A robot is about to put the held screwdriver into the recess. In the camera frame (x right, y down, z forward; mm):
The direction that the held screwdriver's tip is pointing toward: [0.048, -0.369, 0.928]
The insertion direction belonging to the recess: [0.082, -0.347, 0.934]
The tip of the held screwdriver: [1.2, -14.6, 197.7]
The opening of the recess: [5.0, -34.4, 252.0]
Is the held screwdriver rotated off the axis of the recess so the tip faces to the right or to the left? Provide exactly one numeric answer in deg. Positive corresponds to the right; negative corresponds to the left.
-2
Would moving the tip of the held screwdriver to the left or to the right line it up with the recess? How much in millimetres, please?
Left, 1.0 mm
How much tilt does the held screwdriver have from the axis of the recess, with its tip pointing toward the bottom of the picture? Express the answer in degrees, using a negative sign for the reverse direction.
-1
